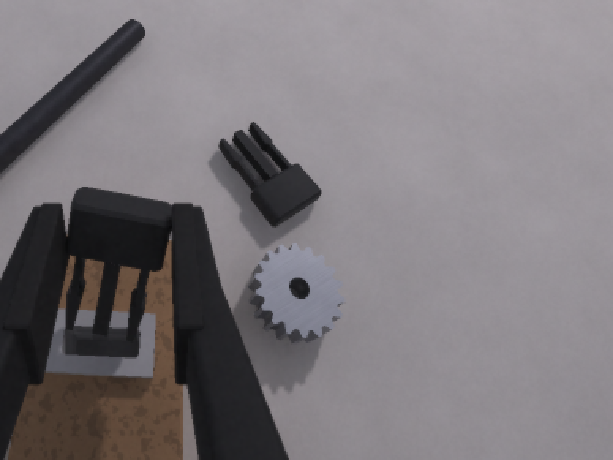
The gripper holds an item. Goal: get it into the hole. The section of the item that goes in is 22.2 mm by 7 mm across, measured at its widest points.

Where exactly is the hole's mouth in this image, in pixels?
(101, 341)
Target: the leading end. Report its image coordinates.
(101, 325)
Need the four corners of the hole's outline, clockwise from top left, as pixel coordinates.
(65, 325), (140, 329), (138, 358), (60, 354)
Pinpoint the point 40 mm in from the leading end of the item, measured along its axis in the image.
(122, 214)
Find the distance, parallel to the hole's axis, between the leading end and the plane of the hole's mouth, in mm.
Unclear from nearly end-on: roughly 0 to 15 mm. A side view would help.
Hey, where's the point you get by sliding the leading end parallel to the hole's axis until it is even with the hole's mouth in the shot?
(103, 328)
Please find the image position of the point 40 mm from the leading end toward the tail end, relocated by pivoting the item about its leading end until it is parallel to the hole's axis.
(85, 293)
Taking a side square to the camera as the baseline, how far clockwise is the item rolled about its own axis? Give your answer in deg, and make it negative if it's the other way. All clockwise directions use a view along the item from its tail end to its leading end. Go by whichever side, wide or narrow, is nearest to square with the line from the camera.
2
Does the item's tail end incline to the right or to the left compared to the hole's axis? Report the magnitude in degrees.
right, 10°
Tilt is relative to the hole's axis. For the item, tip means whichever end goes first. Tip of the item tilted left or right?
Left
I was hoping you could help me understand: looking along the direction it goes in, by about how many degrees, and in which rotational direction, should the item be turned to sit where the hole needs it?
4° counterclockwise
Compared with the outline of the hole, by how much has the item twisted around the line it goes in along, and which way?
Clockwise, 4°.
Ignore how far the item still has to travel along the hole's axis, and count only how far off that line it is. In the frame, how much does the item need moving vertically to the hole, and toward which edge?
4 mm, toward the bottom edge
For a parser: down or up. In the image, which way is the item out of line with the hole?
up
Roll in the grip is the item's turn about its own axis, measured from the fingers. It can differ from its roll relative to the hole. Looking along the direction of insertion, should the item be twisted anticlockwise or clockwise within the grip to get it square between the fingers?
anticlockwise
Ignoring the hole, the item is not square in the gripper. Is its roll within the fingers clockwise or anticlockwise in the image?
Clockwise
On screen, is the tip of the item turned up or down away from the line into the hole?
down
